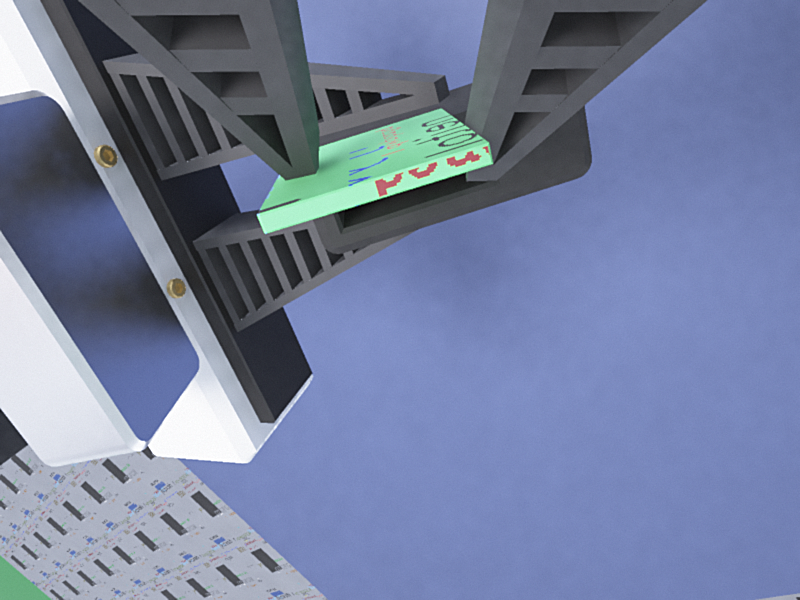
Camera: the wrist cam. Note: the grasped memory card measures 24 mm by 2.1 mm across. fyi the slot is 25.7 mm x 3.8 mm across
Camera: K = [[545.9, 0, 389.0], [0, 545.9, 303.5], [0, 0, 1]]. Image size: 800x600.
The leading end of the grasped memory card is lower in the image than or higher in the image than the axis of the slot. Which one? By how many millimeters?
8.8 mm higher
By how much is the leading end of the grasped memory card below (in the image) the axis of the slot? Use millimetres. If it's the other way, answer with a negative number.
-8.8
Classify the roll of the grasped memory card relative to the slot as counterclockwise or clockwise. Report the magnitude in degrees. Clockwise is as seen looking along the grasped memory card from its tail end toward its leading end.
1° clockwise
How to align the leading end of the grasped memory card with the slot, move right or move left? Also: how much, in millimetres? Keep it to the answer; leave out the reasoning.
7.6 mm right
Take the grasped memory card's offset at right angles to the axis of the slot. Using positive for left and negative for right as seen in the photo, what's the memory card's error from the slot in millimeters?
+7.6 mm
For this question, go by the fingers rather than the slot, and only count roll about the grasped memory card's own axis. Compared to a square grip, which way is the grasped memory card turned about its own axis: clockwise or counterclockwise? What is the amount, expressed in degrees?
16° counterclockwise
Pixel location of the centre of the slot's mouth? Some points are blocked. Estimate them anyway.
(415, 194)
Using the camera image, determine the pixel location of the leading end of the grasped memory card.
(366, 139)
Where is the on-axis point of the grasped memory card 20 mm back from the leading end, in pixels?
(370, 165)
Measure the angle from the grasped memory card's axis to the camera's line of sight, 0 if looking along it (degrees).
9
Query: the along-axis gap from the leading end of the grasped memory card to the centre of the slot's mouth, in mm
0.6
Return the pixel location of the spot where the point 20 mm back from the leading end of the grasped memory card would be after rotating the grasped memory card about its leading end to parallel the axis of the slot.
(370, 165)
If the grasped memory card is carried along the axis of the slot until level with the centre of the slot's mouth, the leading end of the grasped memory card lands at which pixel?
(366, 138)
